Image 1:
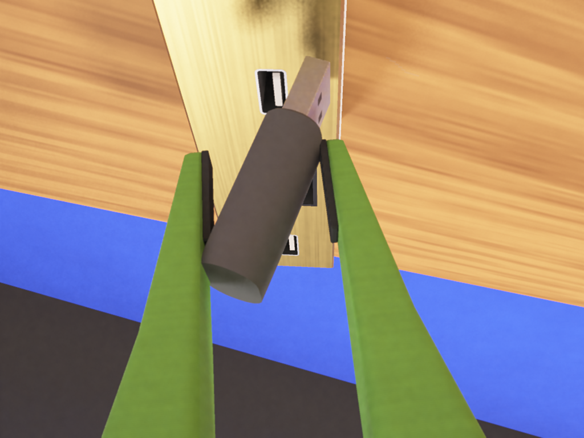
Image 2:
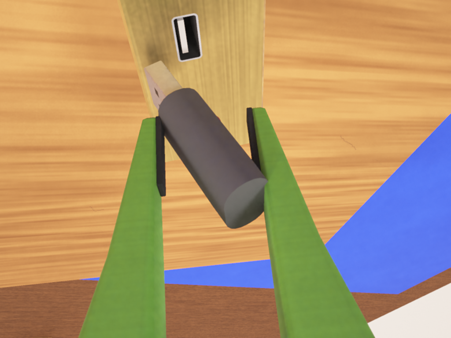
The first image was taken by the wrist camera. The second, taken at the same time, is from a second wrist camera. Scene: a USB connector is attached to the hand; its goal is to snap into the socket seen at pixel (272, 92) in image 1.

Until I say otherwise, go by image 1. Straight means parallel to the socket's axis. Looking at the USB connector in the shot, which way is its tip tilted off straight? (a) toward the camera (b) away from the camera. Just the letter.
a

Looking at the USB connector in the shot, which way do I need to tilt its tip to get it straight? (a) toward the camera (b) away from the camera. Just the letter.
b

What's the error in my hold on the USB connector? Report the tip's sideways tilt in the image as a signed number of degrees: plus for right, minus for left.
16°

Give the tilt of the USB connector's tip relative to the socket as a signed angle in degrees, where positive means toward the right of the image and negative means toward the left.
+16°

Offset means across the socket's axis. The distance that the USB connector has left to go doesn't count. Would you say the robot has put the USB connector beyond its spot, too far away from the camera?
No

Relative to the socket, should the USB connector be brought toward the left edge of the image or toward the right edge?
It should be brought toward the left edge.

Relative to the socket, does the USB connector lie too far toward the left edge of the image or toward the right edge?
It lies too far toward the right edge.

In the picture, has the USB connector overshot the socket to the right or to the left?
It has overshot to the right.
